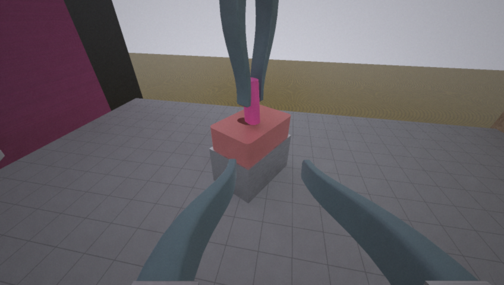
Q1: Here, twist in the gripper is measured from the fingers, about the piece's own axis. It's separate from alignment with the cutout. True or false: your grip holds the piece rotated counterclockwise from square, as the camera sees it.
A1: False
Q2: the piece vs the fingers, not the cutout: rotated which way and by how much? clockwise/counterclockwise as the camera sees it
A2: clockwise, 21°
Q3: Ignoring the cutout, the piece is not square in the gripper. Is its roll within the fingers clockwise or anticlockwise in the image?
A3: Clockwise
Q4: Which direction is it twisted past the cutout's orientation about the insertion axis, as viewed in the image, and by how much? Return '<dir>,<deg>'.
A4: clockwise,21
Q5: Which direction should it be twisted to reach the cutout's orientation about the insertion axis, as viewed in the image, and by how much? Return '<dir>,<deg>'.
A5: counterclockwise,21
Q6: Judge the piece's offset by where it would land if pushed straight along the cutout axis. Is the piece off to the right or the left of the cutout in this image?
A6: The right
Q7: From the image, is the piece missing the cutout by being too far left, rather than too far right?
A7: No
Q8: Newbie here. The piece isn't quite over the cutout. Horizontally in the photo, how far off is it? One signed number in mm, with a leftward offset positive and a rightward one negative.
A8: -9.0 mm
